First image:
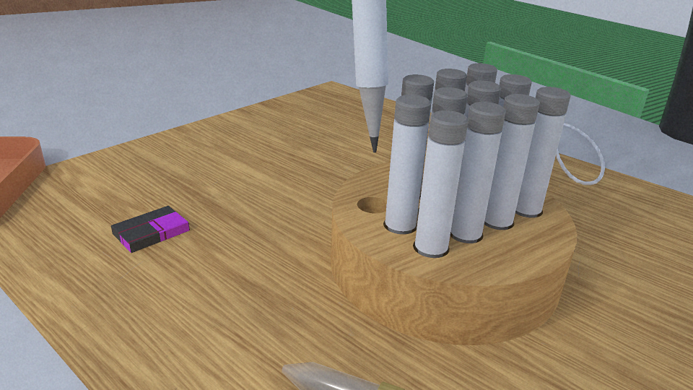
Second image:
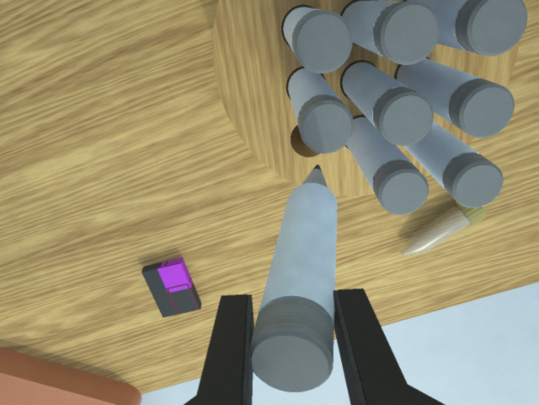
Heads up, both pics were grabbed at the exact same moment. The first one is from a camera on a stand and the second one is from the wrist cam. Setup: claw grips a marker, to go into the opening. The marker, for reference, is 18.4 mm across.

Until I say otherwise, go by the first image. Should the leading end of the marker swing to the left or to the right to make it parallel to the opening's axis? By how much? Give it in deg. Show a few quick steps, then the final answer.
Leading end at [374, 152]
50 mm back along its center line: [371, 67]
If it were straight, that would be at [380, 69]
The difference has a component of 9.5 px to the left
At about 1.8 px/mm, that's 9.5 / 1.8 = 5.3 mm
Its rear end leans asin(5.3 / 50) = 6° that way, so its leading end points to the right
Answer: 6 degrees left
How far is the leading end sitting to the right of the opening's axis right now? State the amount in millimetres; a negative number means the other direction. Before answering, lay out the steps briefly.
Leading end at [374, 152], opening at [373, 205]
Gap along the axis ≈ 37.0 mm
Pushed straight in, it lands at [370, 205]
Its miss has a component of 2.2 px to the left
Scale that way ≈ 1.59 px/mm
Offset = 2.2 / 1.59 = 1.4 mm
Answer: -1.4
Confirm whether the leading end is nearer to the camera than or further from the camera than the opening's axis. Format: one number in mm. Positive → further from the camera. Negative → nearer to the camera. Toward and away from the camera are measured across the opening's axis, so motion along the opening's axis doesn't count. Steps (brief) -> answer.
The first image: leading end at [374, 152], opening at [373, 205]
The second image: leading end at [317, 166], opening at [309, 138]
Let g be the gap along the axis, d the offset away from the first image's camera, and s the offset to the right in the first image
s ≈ -1.4 mm
In the first image it looks 31.4 mm out along the axis: 0.86 g + 0.5 d = 31.4
In the second image it looks 12.8 mm out along the axis: 0.3 g - 0.76 d - 0.57 s = 12.8
Solving: g = 37.2 mm, d = -1.1 mm
Answer: -1.1
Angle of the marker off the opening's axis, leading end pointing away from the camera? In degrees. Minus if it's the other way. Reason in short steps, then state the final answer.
If it were straight, the marker would be seen about 65° from end-on
It's seen about 73° from end-on
Its rear end leans 73 - 65 = 8° further from the camera, so its leading end points nearer to the camera
Answer: -8
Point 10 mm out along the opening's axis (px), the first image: [374, 191]
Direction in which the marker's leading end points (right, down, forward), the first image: [0.06, 0.93, 0.37]
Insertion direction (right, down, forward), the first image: [-0.04, 0.87, 0.49]
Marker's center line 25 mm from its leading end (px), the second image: [314, 188]
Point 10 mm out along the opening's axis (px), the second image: [311, 144]
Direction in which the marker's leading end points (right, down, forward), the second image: [0.14, -0.45, 0.88]
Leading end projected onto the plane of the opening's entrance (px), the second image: [309, 142]
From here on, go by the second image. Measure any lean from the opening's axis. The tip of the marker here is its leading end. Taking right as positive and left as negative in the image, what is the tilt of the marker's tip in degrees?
9°
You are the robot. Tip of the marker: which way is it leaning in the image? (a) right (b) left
a
